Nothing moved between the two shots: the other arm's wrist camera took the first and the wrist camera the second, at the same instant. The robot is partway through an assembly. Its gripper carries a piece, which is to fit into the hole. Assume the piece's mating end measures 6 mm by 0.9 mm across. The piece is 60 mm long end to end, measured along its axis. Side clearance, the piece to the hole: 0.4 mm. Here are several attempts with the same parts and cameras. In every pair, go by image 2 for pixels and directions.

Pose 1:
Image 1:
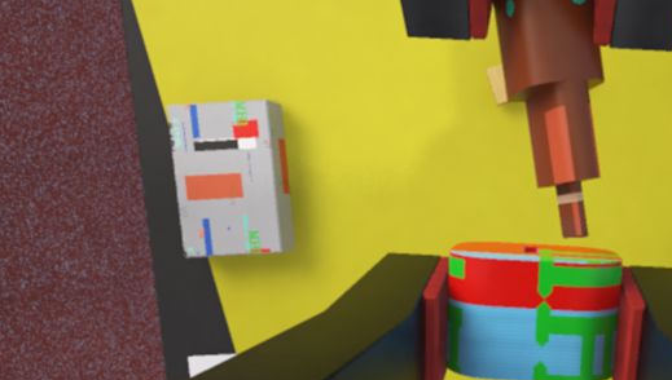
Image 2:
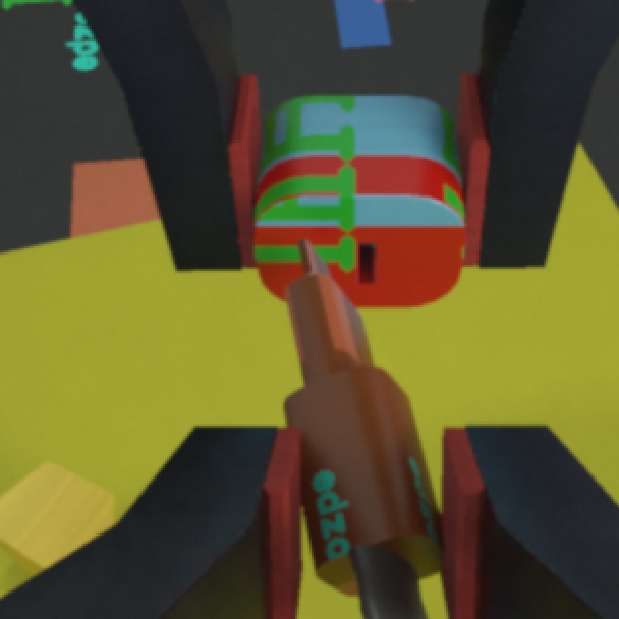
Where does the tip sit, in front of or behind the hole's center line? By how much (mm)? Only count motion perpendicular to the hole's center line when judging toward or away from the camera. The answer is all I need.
in front, 4.6 mm
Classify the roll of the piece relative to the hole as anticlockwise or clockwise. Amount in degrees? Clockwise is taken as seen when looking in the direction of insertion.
anticlockwise, 24°
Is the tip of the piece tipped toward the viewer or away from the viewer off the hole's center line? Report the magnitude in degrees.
toward, 3°
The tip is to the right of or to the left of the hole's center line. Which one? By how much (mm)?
left, 6.0 mm
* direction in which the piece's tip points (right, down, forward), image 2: [-0.20, -0.86, 0.47]

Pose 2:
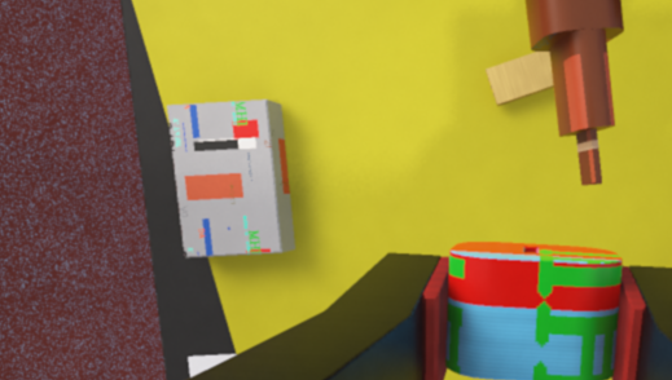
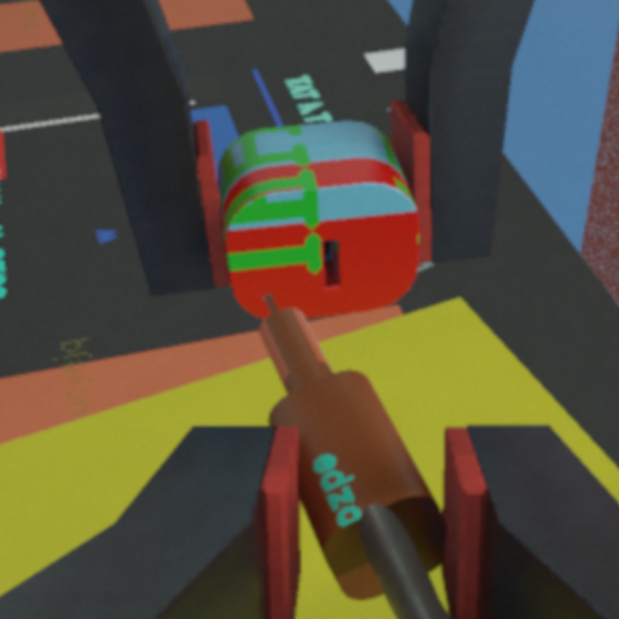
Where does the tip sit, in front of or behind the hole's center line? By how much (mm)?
in front, 1.9 mm
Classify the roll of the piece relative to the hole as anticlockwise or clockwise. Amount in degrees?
anticlockwise, 15°
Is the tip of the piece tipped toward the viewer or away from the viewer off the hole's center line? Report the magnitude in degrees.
toward, 2°
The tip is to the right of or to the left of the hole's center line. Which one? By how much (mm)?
left, 7.8 mm
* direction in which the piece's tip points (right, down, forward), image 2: [-0.34, -0.66, 0.67]

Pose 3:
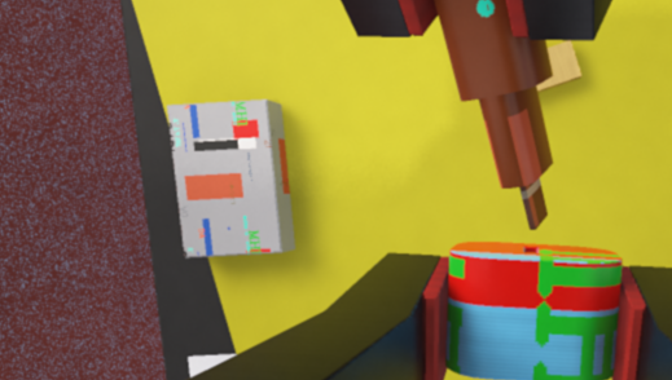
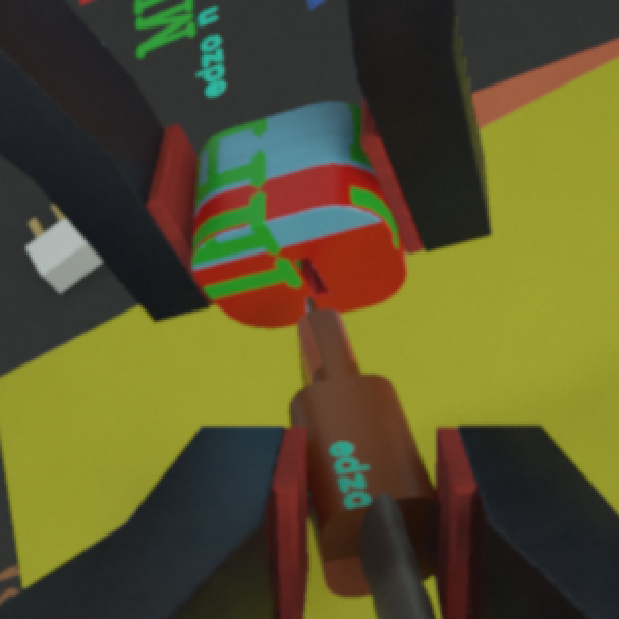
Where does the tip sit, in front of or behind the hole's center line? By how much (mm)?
behind, 2.5 mm
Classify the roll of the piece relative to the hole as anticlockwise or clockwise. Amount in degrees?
clockwise, 19°
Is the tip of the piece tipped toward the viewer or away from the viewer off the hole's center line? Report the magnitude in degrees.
away, 19°
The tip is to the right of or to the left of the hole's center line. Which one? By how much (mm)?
left, 0.1 mm
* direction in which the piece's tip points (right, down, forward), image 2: [-0.21, -0.65, 0.73]
